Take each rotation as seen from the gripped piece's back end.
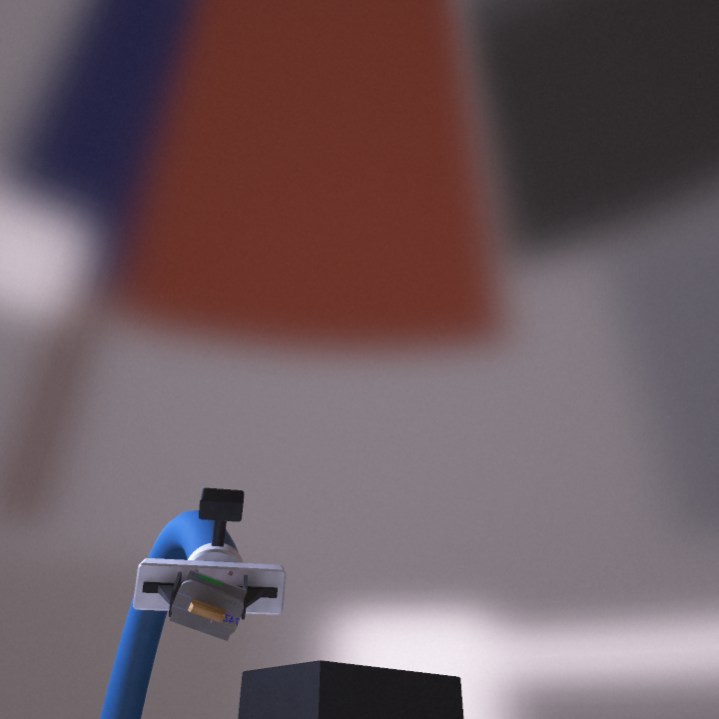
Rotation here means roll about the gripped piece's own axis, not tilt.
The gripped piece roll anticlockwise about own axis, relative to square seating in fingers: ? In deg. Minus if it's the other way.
16
